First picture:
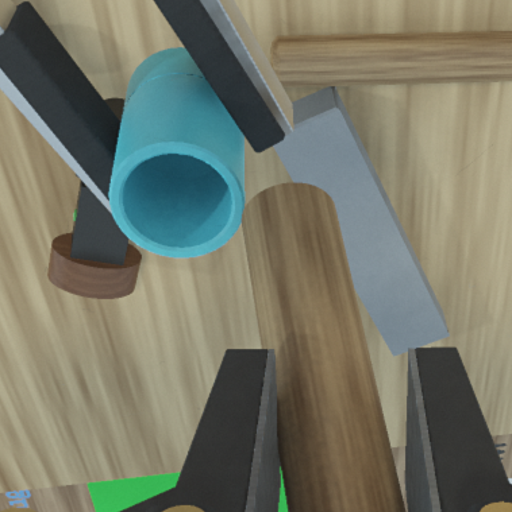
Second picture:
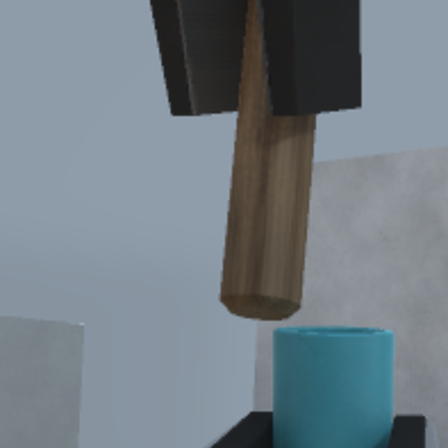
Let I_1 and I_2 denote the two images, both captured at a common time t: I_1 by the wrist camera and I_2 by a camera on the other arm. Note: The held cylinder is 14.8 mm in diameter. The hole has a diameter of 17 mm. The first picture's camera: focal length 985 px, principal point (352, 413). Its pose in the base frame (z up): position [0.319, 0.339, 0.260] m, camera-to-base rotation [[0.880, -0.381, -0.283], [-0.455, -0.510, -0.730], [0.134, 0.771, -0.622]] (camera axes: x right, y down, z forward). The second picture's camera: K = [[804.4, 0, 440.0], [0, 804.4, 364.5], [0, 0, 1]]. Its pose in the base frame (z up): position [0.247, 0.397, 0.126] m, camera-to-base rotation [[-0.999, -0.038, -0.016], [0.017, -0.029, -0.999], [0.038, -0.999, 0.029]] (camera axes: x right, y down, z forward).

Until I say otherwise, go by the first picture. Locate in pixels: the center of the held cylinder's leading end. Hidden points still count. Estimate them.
(287, 208)

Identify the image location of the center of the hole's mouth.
(177, 204)

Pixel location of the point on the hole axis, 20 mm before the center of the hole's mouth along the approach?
(171, 279)

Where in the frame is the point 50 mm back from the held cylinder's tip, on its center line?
(341, 487)

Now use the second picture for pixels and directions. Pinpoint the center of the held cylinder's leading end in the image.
(259, 314)

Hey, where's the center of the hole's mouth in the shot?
(334, 329)

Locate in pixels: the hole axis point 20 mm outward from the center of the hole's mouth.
(336, 213)

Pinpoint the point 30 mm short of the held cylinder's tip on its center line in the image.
(273, 160)

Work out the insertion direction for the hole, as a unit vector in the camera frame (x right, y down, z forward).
[-0.03, 0.99, 0.10]

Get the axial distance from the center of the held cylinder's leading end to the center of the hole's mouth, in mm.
2.0 mm

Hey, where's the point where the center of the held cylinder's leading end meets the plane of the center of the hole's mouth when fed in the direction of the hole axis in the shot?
(259, 324)

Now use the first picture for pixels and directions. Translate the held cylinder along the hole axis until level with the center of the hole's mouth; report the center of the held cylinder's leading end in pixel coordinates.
(286, 201)

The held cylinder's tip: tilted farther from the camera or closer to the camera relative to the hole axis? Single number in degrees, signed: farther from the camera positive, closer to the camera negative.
-14

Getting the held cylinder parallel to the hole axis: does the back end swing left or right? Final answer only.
left

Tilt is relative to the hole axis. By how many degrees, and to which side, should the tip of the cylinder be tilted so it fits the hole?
7° to the right
